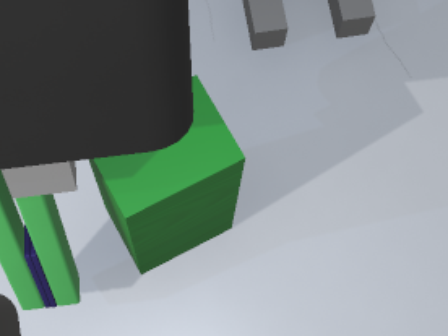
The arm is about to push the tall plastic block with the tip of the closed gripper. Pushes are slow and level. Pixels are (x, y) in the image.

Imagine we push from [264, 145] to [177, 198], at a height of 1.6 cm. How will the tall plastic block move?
It slides along with almost no turn.

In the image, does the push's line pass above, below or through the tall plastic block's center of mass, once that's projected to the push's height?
Through it

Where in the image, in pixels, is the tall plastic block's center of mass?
[165, 186]

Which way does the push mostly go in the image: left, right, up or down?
left
